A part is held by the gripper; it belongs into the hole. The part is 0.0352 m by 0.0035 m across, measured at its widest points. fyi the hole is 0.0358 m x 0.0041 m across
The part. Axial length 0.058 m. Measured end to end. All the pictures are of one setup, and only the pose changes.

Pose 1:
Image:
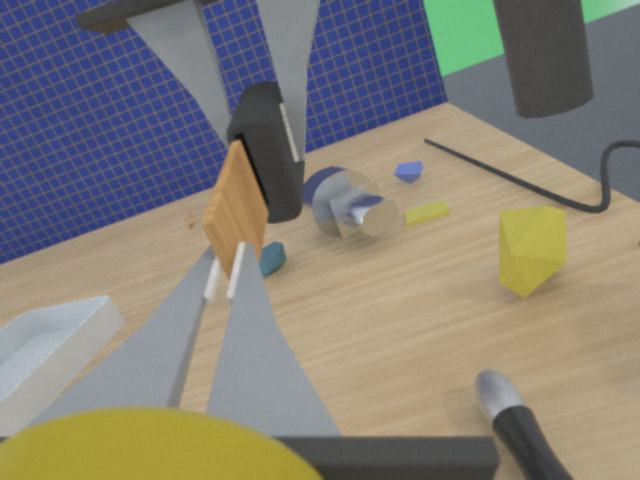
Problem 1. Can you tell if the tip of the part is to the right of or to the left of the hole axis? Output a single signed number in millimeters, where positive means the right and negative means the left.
0.0

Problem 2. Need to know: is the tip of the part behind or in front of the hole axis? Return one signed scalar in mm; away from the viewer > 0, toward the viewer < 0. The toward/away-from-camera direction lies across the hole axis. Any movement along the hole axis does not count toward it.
0.0
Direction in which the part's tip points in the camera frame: [0.01, -0.59, 0.81]

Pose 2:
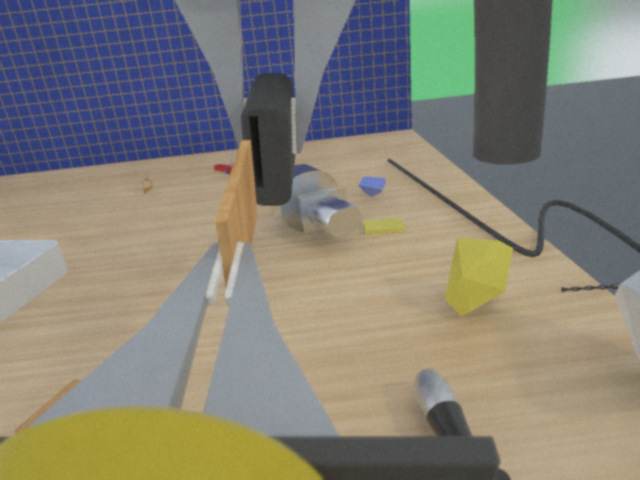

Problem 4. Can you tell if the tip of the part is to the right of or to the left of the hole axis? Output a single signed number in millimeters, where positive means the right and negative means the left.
0.0

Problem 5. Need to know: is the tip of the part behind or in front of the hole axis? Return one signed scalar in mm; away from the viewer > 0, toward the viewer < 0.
0.0
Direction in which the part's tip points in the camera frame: [0.00, -0.58, 0.81]

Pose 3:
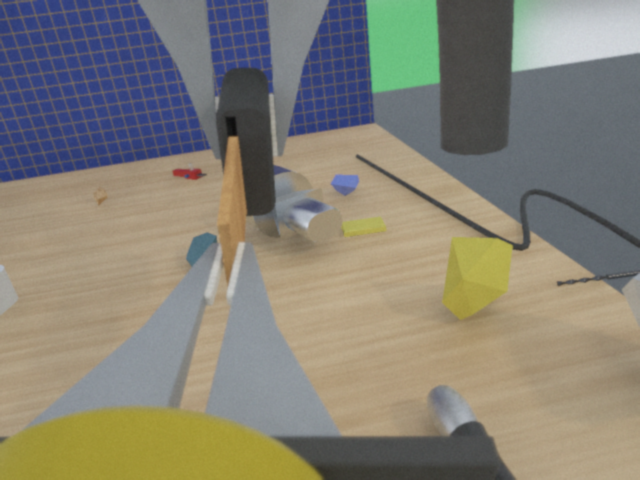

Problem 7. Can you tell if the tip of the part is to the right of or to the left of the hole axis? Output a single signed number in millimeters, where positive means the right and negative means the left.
+1.7

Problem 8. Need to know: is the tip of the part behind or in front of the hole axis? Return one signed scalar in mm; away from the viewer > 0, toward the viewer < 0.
+7.2
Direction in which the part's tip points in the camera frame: [-0.09, -0.61, 0.79]
